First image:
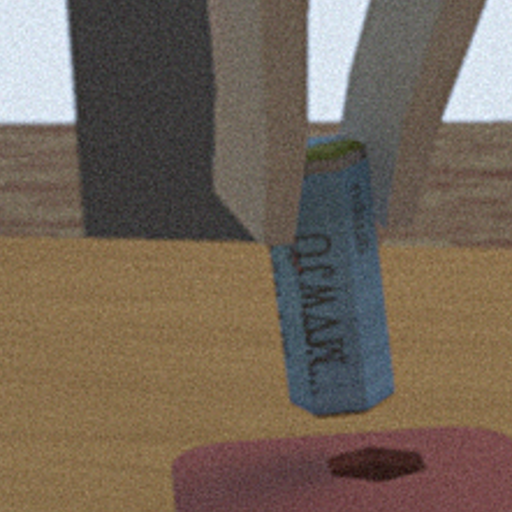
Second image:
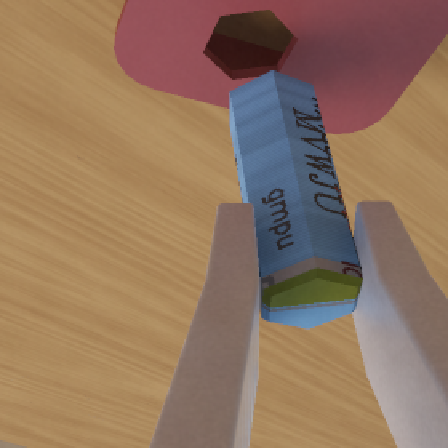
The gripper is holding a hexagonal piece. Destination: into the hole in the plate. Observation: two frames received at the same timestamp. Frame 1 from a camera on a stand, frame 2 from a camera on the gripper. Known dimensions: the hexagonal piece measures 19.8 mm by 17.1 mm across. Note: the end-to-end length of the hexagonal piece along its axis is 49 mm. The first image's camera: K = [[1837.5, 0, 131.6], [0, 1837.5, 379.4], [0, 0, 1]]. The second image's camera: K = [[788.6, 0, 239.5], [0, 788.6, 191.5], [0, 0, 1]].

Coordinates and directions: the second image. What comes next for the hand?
Tilt the hexagonal piece's tail end 4 degrees to the left, pivoting on its tip. Twist it 22 degrees clockwise, as seen from its tail end. Shift the hexagonal piece 3.0 mm to the left and 5.9 mm nearer to the camera. Then push it straight in.
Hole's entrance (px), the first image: (376, 463)
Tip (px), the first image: (343, 402)
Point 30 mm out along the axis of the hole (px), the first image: (370, 309)
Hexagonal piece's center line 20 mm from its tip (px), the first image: (330, 301)
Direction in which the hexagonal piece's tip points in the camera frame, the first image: [0.15, 0.94, 0.30]
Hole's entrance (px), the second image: (250, 46)
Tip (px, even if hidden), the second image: (269, 101)
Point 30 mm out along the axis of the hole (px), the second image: (259, 149)
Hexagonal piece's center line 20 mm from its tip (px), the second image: (285, 174)
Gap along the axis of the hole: 11.2 mm
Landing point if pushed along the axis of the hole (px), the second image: (265, 65)
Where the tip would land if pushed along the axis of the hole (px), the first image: (345, 458)
